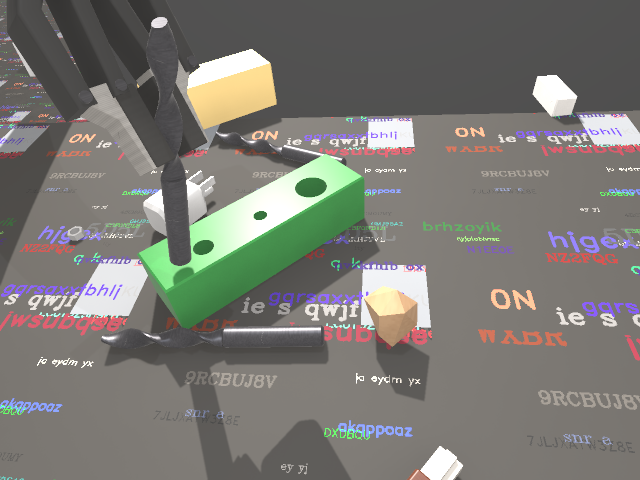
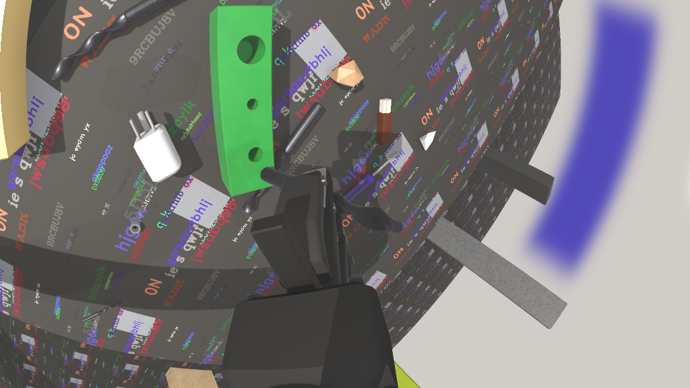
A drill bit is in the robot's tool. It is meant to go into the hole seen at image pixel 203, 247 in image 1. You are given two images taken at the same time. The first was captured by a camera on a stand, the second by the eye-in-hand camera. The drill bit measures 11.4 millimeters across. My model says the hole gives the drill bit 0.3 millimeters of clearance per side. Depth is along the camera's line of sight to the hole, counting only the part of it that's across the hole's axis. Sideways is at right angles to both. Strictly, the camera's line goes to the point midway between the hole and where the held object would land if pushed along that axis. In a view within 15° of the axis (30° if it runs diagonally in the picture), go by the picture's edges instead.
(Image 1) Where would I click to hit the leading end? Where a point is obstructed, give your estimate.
(180, 259)
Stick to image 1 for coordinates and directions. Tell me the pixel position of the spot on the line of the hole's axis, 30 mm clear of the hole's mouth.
(188, 207)
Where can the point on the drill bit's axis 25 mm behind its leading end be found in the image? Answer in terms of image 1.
(177, 225)
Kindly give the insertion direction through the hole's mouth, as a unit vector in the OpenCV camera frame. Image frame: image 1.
[0.08, 0.71, 0.70]
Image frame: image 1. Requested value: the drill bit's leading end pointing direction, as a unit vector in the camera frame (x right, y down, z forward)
[-0.14, 0.72, 0.68]
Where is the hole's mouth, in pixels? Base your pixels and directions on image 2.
(255, 154)
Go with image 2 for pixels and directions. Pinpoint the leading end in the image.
(266, 174)
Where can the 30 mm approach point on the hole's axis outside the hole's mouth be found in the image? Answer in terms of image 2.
(269, 169)
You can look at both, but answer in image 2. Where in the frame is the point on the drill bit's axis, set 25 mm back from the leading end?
(282, 180)
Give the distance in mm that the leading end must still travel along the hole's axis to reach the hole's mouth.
6 mm
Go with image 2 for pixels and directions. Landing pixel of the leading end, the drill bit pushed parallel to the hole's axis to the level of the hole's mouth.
(263, 171)
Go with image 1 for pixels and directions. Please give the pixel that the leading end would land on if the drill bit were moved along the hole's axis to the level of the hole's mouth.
(183, 266)
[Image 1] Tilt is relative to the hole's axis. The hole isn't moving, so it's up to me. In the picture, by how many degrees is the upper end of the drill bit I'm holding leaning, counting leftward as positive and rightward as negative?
-12°
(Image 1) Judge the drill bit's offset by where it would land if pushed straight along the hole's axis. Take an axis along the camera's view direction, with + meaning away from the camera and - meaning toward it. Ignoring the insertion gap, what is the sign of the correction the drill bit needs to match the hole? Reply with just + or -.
+
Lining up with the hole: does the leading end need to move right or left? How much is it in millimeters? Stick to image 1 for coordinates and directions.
14 mm right
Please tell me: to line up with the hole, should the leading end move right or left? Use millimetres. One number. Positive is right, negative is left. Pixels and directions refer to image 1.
14
